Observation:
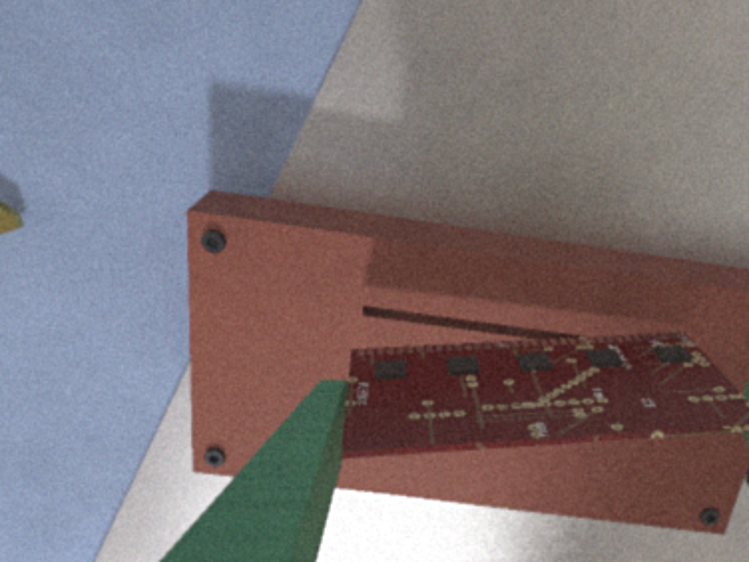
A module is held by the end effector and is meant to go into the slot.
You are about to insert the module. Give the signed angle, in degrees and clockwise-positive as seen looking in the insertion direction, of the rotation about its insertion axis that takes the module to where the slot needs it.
+9°

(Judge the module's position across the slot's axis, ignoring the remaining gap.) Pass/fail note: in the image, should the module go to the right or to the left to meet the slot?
To the right

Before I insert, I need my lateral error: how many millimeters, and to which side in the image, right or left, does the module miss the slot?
1.6 mm, left

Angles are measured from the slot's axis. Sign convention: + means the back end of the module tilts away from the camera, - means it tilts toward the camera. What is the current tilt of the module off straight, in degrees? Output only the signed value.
-3

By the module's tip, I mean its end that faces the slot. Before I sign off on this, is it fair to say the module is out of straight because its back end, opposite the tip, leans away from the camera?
No

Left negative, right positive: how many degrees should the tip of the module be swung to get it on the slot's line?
7°

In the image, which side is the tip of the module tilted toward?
Left

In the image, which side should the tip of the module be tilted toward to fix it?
Right
